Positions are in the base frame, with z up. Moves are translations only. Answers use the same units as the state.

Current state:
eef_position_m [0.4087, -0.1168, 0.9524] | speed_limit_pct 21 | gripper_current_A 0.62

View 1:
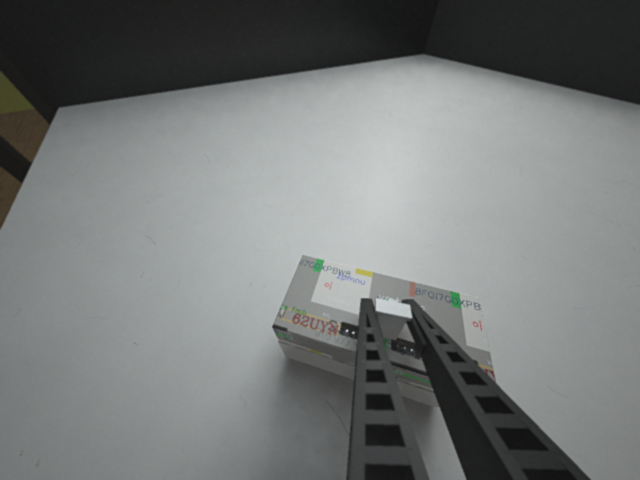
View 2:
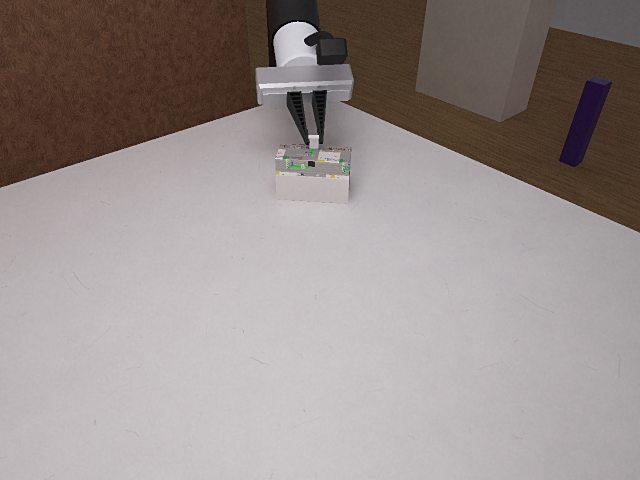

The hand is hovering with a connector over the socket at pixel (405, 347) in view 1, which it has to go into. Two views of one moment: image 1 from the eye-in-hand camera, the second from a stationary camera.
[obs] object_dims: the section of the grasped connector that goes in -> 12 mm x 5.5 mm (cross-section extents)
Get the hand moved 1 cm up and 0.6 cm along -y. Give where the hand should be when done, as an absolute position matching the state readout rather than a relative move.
[0.4087, -0.1228, 0.9624]

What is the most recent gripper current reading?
0.62 A
